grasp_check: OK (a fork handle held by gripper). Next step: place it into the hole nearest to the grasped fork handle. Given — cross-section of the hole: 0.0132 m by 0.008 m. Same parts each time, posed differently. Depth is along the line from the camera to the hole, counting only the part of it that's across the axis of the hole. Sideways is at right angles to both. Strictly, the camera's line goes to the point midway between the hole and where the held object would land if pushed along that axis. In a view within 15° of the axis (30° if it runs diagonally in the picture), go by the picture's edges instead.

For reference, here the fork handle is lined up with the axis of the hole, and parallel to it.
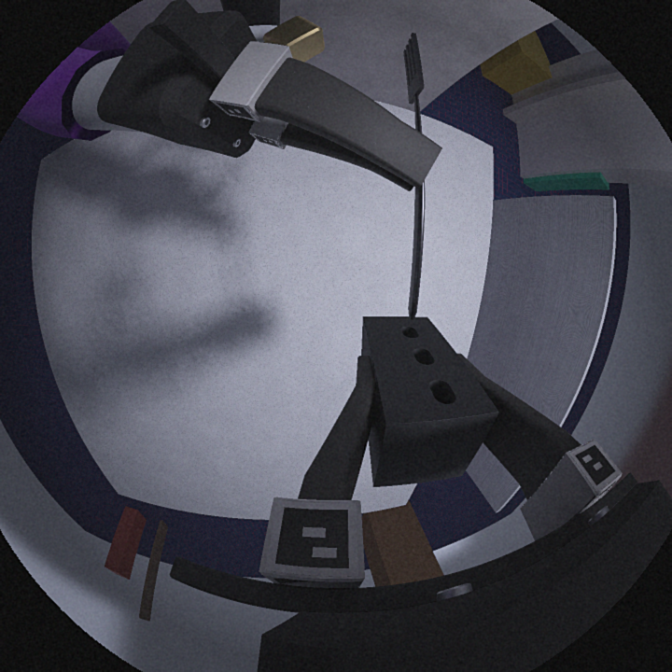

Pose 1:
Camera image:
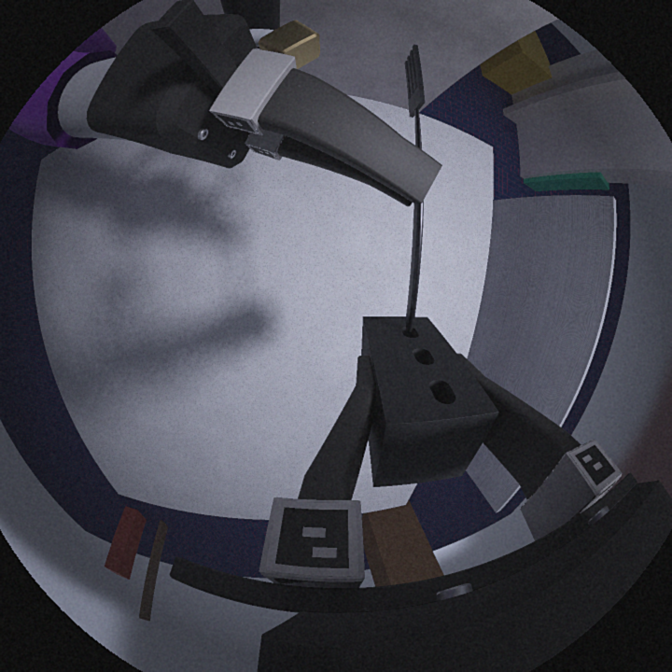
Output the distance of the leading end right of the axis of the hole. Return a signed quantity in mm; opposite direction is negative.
-1
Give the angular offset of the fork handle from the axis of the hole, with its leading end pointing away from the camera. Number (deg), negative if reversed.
0
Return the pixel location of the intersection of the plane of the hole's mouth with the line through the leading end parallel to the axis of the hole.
(408, 330)

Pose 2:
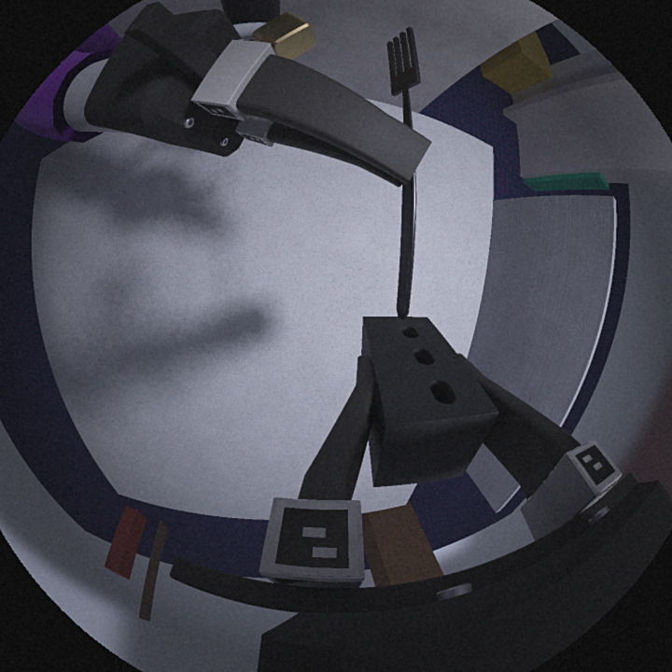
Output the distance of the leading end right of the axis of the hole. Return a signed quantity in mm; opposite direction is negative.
-5
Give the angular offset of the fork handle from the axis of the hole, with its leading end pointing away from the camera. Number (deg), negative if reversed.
0
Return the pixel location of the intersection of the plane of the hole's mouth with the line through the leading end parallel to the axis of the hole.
(399, 334)

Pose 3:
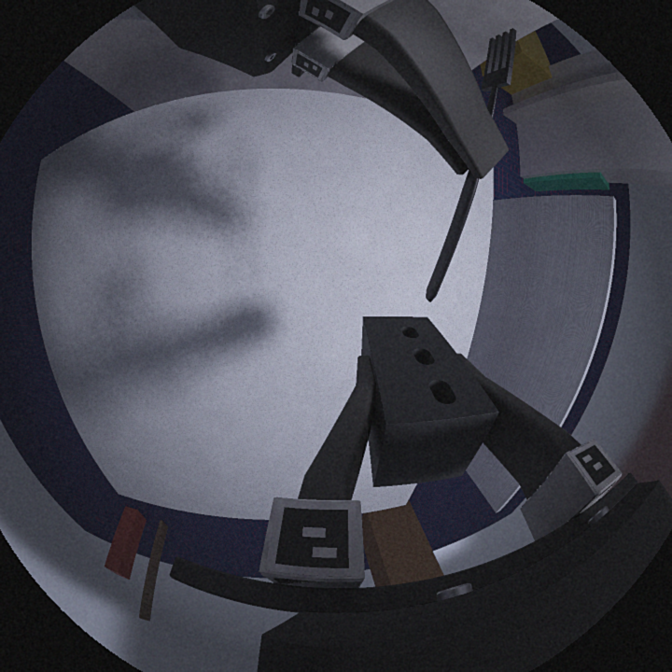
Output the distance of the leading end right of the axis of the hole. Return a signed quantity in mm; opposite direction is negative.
7
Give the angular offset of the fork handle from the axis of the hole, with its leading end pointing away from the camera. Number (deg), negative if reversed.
6
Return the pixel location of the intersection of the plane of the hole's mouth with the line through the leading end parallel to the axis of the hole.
(423, 332)

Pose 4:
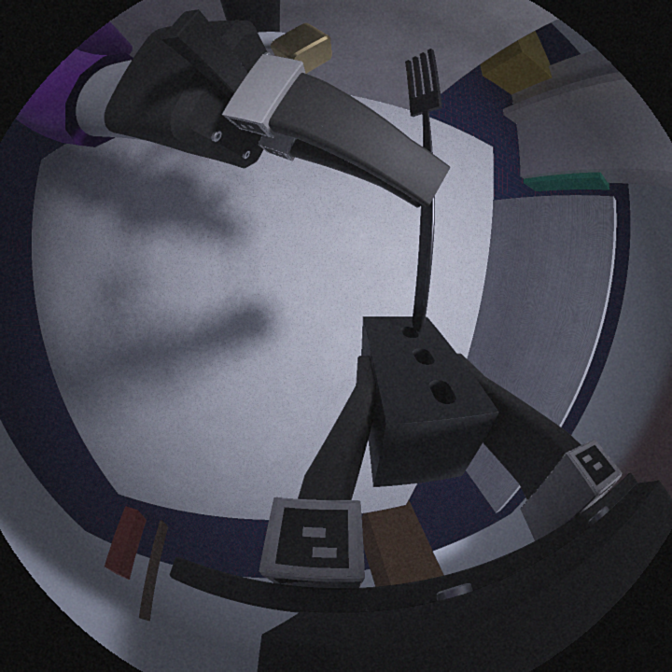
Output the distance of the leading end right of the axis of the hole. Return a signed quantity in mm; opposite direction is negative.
4
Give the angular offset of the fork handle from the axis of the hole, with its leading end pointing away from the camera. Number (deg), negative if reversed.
0
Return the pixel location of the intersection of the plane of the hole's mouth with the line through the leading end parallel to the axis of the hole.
(417, 330)

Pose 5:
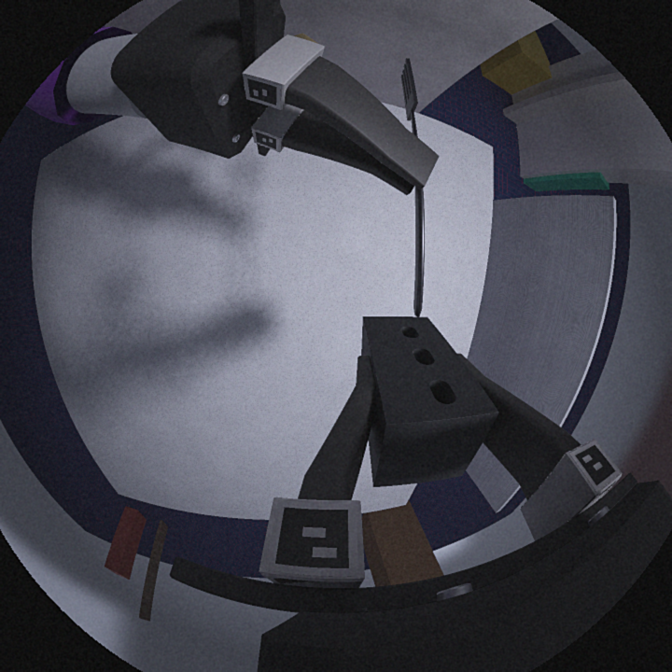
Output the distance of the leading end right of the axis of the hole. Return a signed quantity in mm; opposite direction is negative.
3
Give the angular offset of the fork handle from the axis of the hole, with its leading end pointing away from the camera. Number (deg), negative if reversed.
-9
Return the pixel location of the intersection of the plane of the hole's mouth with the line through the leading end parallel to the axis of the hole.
(414, 332)

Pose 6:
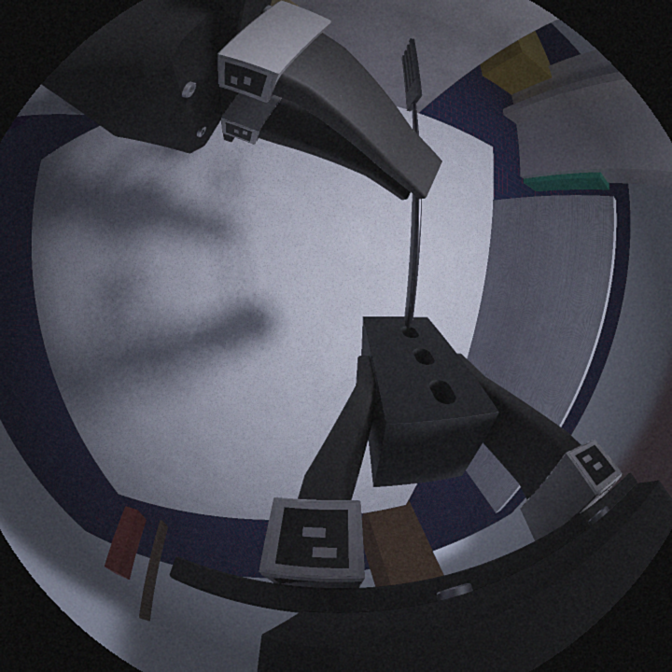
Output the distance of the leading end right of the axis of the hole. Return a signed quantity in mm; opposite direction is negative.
-1
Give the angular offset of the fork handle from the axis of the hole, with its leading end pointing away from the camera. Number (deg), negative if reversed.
0
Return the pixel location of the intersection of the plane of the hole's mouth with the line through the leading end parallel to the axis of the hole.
(407, 331)

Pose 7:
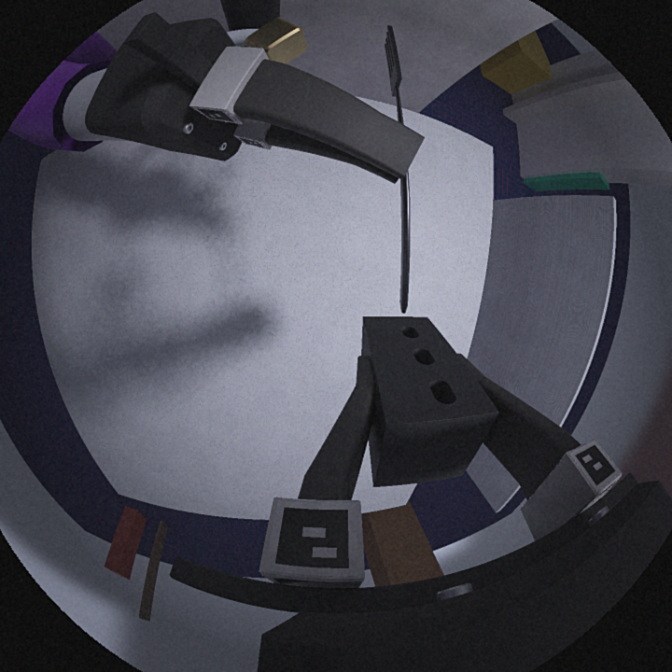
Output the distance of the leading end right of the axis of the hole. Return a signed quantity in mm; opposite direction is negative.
-4
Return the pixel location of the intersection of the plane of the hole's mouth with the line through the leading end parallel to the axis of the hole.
(400, 332)
